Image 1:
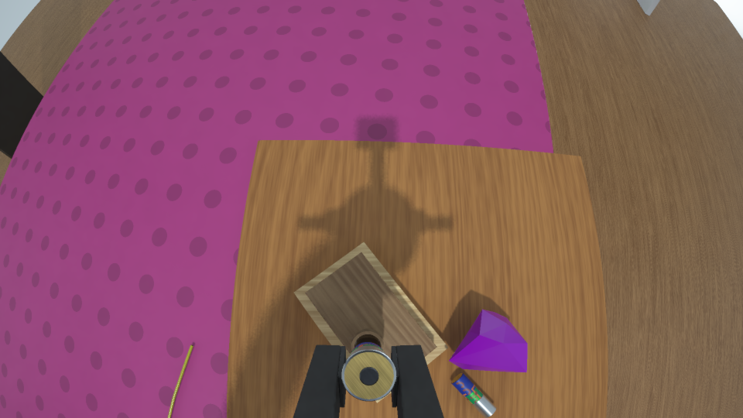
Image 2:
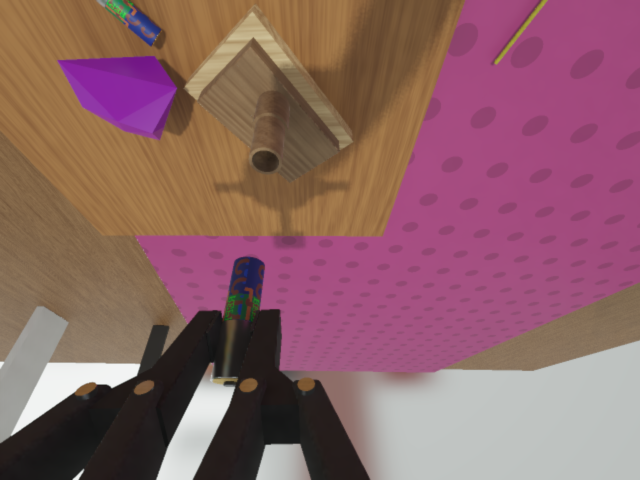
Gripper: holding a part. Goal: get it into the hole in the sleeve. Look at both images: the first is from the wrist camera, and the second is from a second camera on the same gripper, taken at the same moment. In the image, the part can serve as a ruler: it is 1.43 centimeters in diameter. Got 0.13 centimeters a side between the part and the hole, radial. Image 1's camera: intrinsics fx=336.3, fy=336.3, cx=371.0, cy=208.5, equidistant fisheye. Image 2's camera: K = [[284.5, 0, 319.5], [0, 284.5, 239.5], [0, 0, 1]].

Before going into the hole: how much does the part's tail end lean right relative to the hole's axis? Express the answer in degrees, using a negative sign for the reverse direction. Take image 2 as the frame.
-1
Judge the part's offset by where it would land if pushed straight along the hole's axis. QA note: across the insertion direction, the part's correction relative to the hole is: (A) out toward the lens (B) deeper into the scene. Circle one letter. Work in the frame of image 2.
B
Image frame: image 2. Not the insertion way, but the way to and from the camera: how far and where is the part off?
1.4 mm too close to the camera
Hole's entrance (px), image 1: (367, 347)
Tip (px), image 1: (367, 359)
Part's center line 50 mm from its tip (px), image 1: (369, 375)
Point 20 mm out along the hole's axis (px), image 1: (367, 348)
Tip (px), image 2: (249, 264)
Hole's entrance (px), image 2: (265, 161)
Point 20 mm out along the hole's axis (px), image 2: (262, 183)
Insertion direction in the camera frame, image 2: [-0.02, -0.81, 0.59]
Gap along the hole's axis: 7.59 cm
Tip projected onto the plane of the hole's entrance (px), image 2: (265, 159)
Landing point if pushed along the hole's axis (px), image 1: (367, 349)
